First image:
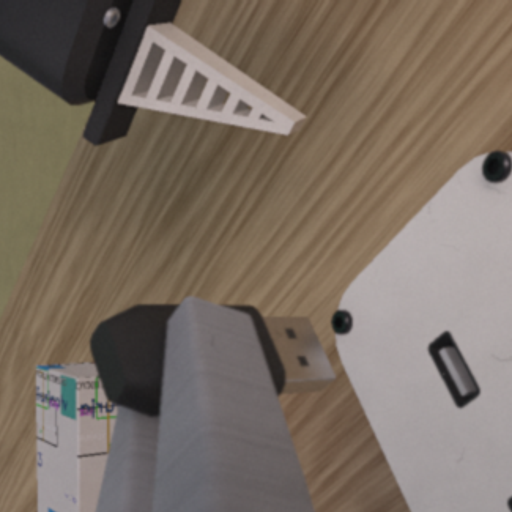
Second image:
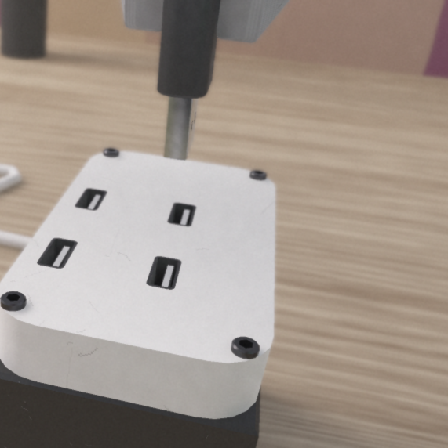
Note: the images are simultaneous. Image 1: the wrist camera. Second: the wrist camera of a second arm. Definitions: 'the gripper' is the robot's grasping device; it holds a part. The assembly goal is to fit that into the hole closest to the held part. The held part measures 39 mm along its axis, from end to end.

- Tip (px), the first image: (315, 353)
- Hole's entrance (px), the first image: (453, 369)
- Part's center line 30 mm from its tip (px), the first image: (161, 359)
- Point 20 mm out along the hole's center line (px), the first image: (375, 376)
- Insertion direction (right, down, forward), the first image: [0.82, -0.06, 0.56]
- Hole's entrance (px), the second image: (164, 272)
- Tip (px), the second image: (178, 149)
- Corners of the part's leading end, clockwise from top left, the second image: (171, 138), (193, 140), (186, 161), (162, 158)
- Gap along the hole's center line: 31.2 mm
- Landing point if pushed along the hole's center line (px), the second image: (159, 282)
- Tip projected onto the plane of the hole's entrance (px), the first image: (442, 345)
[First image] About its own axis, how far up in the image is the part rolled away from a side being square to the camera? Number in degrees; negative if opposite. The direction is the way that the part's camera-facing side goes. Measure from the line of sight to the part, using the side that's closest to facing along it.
31
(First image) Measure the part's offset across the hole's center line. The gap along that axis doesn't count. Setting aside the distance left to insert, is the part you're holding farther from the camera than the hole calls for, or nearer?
Farther
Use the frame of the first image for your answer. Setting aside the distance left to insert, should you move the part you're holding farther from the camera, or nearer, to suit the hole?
Nearer
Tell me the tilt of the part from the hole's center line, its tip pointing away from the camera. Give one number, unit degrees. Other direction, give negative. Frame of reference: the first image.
2
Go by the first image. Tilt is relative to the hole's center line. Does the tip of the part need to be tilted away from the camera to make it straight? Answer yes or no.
no
